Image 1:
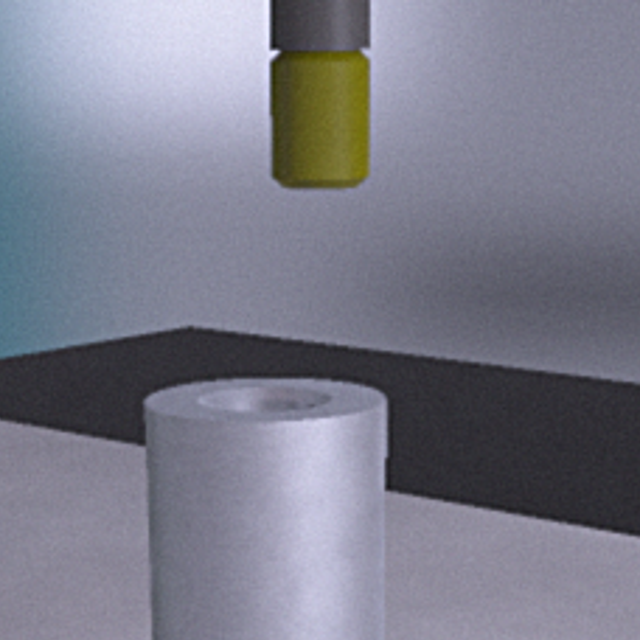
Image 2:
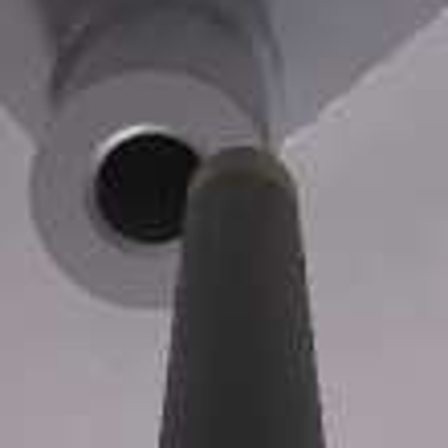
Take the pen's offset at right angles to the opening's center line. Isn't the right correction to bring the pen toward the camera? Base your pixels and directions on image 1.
Yes
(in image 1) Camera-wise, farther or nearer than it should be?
Farther
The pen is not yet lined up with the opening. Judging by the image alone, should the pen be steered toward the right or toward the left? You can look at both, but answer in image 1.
Toward the left
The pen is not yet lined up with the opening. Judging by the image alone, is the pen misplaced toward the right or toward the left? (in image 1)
Toward the right
